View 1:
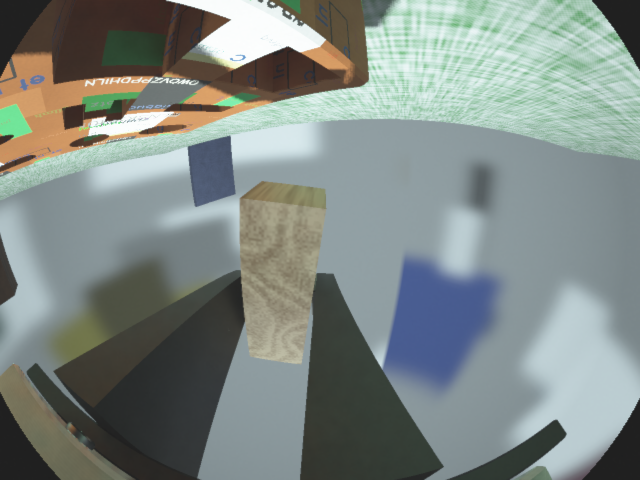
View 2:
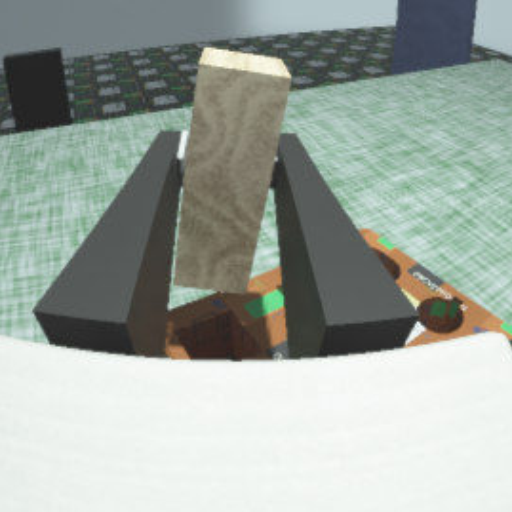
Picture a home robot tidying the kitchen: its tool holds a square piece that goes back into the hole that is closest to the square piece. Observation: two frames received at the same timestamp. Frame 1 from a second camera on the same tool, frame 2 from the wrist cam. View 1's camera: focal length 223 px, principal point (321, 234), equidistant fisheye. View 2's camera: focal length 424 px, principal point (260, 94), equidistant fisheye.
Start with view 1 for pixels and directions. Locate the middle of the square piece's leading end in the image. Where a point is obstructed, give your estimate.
(288, 192)
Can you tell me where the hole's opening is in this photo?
(278, 75)
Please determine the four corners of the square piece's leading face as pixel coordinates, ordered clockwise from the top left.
(239, 198), (261, 181), (325, 188), (326, 209)
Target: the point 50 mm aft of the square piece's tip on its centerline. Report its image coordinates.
(280, 310)
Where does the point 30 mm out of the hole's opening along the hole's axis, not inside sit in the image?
(282, 178)
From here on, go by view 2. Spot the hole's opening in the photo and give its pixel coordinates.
(217, 342)
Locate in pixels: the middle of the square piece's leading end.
(210, 267)
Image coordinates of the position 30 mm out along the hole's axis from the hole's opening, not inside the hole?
(212, 290)
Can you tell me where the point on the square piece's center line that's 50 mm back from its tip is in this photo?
(232, 134)
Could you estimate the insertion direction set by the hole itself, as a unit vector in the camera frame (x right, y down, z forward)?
[0.00, 0.94, 0.35]
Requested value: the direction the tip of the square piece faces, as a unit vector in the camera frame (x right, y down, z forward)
[-0.17, 0.95, 0.27]
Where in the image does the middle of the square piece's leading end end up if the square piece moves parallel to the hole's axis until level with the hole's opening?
(217, 329)
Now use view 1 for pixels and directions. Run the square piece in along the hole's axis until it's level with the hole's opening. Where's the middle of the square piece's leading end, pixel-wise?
(283, 82)
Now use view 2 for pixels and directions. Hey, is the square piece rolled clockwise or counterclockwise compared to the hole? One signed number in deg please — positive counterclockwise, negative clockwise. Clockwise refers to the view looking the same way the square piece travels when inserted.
-28.3
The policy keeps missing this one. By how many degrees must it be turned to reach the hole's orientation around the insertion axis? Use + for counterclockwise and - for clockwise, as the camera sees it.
28.3°
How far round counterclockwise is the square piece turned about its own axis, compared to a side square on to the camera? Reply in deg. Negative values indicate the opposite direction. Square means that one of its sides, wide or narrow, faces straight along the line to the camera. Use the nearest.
3.5
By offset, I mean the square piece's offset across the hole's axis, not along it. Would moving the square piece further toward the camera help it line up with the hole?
Yes
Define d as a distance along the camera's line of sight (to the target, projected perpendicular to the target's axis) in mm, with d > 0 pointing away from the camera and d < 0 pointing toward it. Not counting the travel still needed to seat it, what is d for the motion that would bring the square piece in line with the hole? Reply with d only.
-6.3
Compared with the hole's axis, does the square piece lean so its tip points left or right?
left
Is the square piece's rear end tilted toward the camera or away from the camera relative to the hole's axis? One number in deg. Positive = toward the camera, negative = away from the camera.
-3.1
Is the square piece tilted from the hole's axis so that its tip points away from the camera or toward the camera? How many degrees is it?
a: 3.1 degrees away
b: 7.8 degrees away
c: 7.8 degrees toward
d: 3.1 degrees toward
d
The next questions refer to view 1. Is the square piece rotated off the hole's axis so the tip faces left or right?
right
